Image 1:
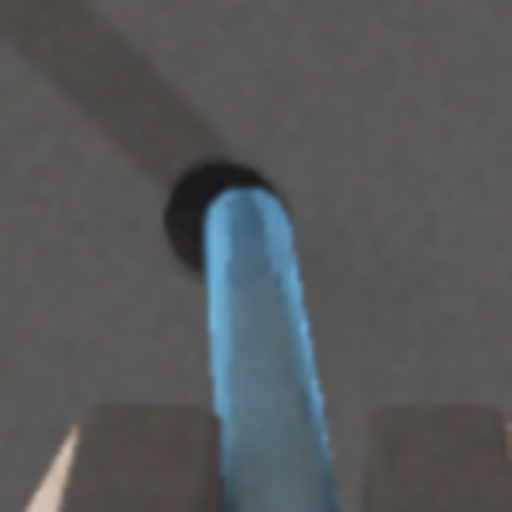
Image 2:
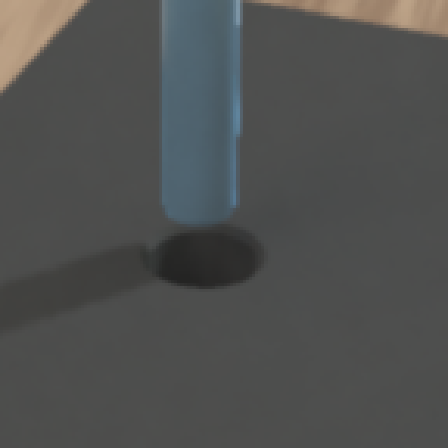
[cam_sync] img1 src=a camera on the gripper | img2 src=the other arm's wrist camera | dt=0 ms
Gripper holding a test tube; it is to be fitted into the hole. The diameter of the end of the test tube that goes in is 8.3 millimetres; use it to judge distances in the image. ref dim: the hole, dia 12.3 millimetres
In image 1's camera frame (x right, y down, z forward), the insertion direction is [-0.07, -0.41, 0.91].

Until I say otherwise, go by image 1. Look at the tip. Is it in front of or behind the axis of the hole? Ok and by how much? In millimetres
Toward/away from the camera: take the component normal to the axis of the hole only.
0.7 mm in front
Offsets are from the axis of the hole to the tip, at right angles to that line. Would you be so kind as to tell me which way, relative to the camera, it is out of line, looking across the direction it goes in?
Toward the camera
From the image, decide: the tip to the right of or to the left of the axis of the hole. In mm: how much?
2.2 mm right
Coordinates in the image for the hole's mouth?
[223, 222]
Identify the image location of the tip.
[246, 226]
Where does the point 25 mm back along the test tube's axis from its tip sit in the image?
[255, 303]
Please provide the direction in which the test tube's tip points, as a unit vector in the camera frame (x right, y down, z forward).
[-0.06, -0.41, 0.91]
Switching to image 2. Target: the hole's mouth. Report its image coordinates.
[203, 254]
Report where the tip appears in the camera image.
[198, 208]
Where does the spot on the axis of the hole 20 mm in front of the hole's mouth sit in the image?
[204, 98]
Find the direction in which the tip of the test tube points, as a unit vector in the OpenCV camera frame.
[0.03, 0.88, 0.47]
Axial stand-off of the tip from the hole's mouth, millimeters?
4.7 mm
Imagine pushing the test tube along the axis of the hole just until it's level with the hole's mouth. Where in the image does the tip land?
[198, 243]
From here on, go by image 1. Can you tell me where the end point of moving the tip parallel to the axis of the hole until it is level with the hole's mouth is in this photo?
[244, 213]
